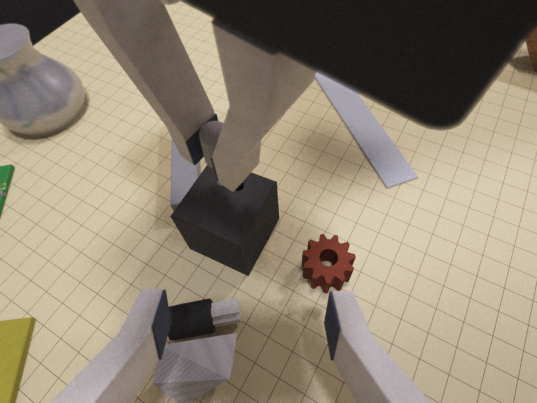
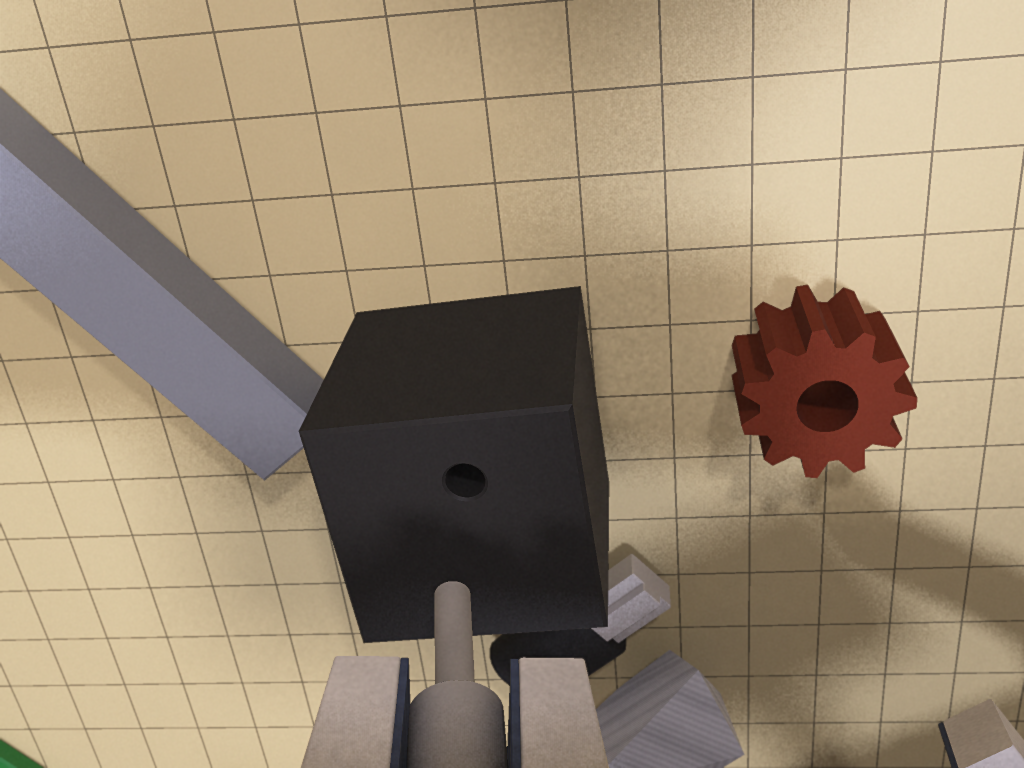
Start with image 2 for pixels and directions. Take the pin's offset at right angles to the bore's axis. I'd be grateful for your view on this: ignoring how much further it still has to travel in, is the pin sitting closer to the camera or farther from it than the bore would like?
farther
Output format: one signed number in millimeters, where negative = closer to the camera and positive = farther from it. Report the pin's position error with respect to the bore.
9.1
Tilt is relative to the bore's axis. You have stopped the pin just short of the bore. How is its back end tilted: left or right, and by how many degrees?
Right, 9°
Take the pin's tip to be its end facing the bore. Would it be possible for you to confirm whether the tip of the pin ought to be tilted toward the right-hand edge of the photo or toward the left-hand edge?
It ought to be tilted toward the right-hand edge.
